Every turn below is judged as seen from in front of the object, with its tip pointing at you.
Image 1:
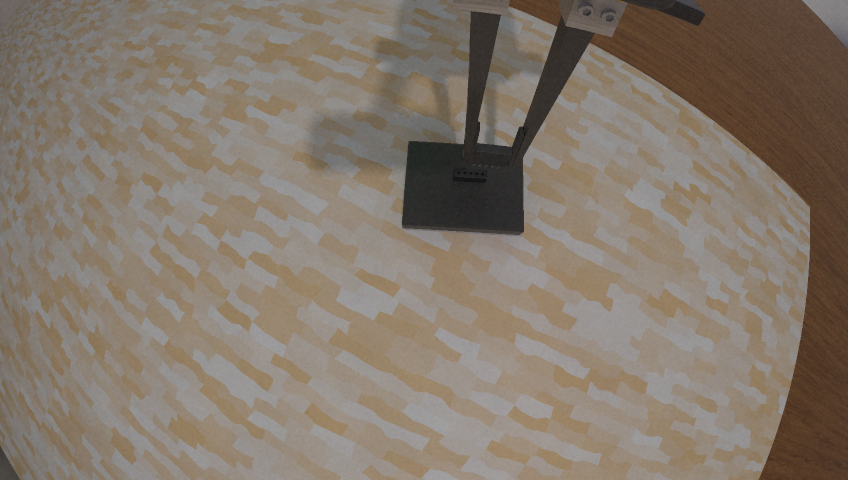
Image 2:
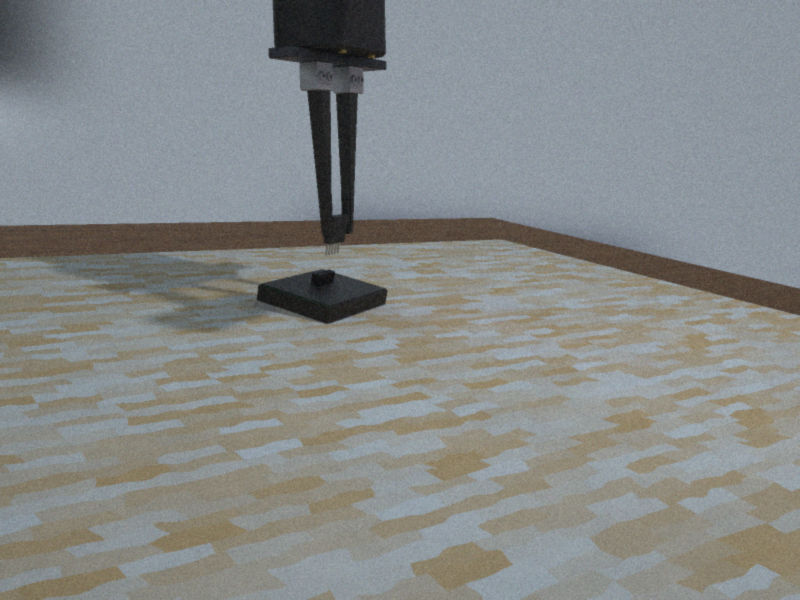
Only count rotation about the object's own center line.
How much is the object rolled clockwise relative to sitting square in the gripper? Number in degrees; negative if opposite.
0.0
